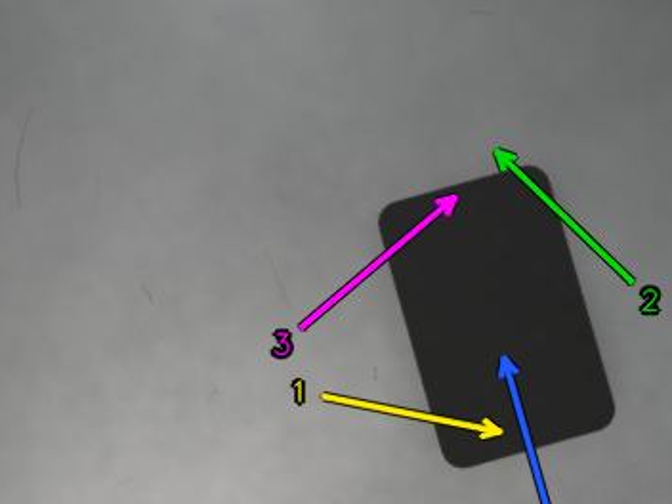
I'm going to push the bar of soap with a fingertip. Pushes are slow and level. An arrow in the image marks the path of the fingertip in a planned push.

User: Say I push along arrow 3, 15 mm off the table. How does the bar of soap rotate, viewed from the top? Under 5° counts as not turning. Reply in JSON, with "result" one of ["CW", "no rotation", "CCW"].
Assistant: {"result": "CW"}
